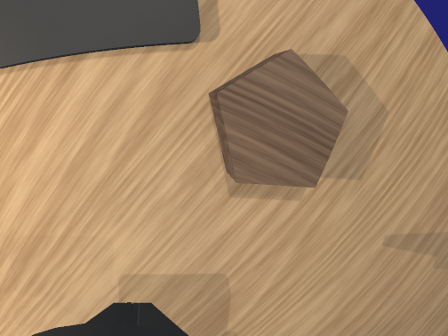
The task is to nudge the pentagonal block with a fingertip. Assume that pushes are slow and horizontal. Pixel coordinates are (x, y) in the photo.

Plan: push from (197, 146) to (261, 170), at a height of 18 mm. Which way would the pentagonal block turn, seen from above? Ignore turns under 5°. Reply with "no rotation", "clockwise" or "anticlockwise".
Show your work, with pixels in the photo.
In the photo, it goes mostly right.
The center of mass is at (277, 122).
The push's line passes below the center of mass.
Pushing right, below the center of mass, turns it counterclockwise.
Answer: anticlockwise
